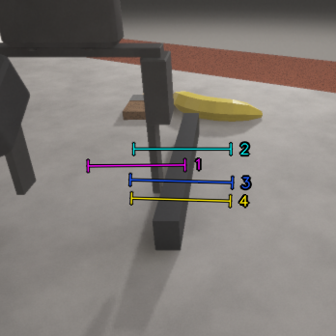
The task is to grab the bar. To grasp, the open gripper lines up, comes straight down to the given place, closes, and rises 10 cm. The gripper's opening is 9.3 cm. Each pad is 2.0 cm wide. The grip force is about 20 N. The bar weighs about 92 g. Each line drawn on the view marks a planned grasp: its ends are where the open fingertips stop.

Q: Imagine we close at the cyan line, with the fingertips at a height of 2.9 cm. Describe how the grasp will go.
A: The fingers miss it, and close on air.
